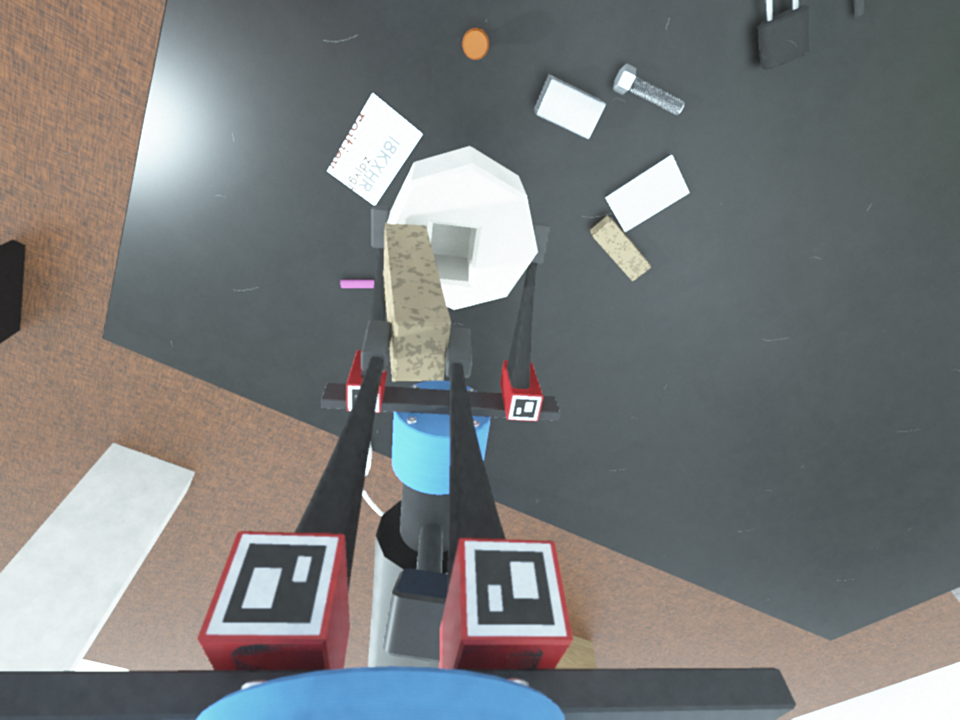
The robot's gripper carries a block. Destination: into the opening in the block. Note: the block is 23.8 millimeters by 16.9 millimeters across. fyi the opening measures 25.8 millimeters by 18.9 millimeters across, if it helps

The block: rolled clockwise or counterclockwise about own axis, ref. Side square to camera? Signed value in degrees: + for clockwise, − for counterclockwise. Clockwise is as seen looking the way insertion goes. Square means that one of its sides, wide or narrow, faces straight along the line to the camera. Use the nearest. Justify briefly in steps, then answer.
Across its tip, its midline runs from [386, 248] to [421, 250]
Square to the camera, that would run from [386, 251] to [421, 247]
So it's rolled about 11° clockwise
So: 11
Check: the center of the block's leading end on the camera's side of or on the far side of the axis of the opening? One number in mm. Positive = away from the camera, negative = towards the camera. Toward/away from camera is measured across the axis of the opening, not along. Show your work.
Tip at [404, 249], opening at [451, 255]
Gap along the axis ≈ 1.6 mm
Pushed straight in, it lands at [404, 248]
Its miss has a component of 2.6 px towards the camera
Scale that way ≈ 2.15 px/mm
Offset = 2.6 / 2.15 = 1.2 mm
So: -1.2
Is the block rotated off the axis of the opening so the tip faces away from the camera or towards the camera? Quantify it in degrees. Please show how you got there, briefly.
If it were straight, the block would be seen about 25° from end-on
It's seen about 27° from end-on
Its tail end leans 27 - 25 = 2° away from the camera, so its tip points towards the camera
So: towards, 2°
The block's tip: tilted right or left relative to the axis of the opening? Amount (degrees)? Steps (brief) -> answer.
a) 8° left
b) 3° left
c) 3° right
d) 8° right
Tip at [404, 249]
50 mm back along its center line: [414, 315]
If it were straight, that would be at [393, 310]
The difference has a component of 20.9 px right
At about 2.92 px/mm, that's 20.9 / 2.92 = 7.2 mm
Its tail end leans asin(7.2 / 50) = 8° that way, so its tip points left
So: a
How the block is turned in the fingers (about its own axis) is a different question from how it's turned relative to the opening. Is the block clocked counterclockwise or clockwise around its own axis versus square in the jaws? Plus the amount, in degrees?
0°
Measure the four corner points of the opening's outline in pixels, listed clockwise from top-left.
[432, 224], [477, 229], [469, 283], [427, 279]
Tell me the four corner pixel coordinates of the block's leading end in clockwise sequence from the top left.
[387, 224], [423, 226], [419, 272], [385, 271]
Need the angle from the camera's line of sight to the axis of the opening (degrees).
25°
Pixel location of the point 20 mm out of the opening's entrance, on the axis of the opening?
[452, 276]
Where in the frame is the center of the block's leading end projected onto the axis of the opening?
[451, 256]
